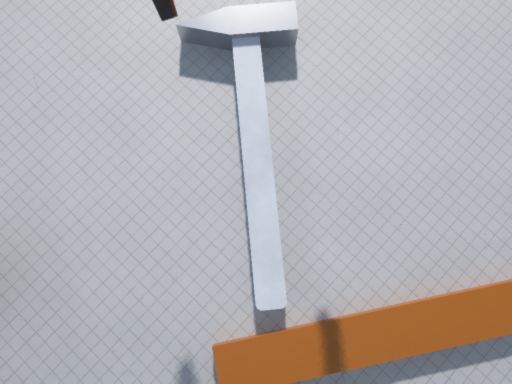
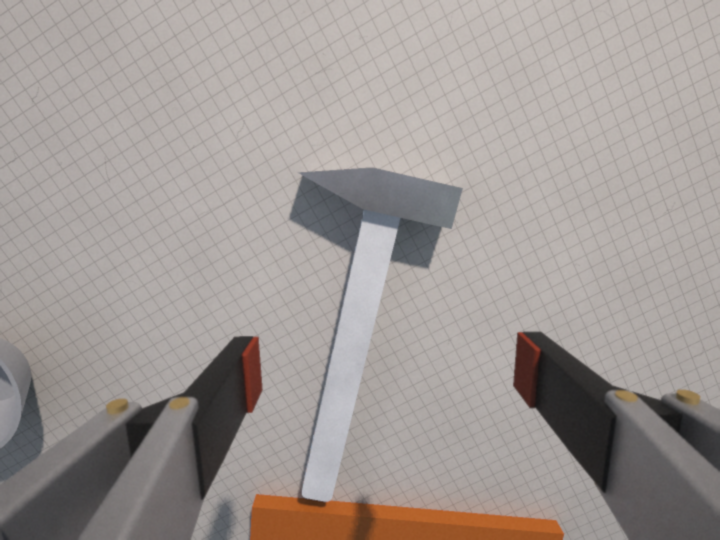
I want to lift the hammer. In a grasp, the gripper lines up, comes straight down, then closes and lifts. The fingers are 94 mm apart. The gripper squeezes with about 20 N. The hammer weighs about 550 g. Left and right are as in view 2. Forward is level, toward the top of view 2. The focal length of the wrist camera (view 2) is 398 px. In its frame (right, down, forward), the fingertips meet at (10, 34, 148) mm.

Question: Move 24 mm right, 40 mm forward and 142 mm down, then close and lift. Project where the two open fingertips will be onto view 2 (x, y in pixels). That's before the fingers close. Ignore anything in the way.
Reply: (340, 217) and (476, 215)

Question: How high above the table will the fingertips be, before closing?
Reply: 11 mm

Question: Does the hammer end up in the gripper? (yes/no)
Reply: yes
